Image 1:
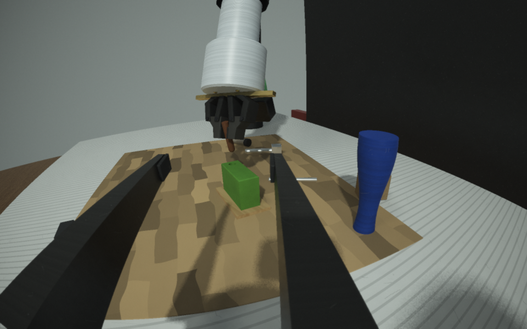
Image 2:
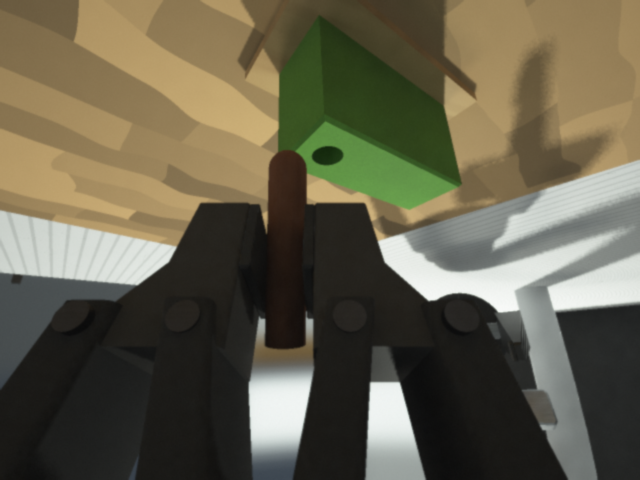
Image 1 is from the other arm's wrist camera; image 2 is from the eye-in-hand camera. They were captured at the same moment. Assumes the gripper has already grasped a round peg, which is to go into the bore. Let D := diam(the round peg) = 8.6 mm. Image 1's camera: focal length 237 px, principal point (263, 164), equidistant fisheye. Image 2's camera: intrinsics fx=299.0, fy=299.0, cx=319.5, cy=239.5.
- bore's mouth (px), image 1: (232, 163)
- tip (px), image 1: (232, 151)
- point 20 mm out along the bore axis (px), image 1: (231, 148)
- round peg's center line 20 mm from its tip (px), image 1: (228, 138)
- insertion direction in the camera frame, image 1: [0.03, 0.93, 0.36]
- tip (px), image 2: (288, 151)
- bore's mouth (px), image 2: (327, 156)
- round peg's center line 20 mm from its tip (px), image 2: (286, 239)
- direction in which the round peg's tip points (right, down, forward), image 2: [0.00, -0.99, 0.13]
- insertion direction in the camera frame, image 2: [-0.04, -0.94, 0.35]
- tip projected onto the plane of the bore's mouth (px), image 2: (288, 116)
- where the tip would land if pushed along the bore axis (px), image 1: (233, 158)
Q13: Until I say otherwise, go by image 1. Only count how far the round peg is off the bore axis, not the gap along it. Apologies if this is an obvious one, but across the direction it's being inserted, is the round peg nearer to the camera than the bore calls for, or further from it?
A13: further
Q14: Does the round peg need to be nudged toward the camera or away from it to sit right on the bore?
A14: Toward it
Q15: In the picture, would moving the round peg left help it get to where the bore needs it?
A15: Yes
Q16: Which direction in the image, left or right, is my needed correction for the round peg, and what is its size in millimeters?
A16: Left, 1.3 mm
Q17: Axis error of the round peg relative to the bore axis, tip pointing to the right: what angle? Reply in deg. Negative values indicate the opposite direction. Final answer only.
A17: 9
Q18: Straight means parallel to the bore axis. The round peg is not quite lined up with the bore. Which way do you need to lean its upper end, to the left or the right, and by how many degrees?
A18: To the right, 9°
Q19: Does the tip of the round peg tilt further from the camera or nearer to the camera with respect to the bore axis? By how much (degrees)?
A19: further, 9°
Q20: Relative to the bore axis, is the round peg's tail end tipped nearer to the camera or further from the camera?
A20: nearer
